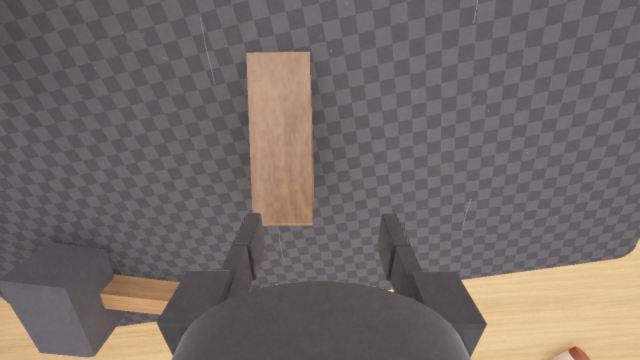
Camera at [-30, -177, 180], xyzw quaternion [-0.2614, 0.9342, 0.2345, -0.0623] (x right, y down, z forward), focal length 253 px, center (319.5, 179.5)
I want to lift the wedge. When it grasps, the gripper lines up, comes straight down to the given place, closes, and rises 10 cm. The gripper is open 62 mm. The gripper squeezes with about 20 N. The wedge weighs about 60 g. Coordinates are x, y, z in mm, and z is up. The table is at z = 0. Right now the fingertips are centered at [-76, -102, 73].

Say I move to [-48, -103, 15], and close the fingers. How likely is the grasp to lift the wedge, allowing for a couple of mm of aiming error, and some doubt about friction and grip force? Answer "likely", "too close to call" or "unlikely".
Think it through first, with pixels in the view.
Open fingertips: [245, 161] and [332, 161]
Their height above the table: 15 mm
Way in: clear.
The fingers overlap it by 21 mm from their tips.
Width at the pads: 39 mm
Once gripped, the pads press on it head-on.
Weight: about 60 g
Center of mass: [284, 158], 3 mm horizontally from the middle of where it's gripped
The pads can hold that.
Answer: likely
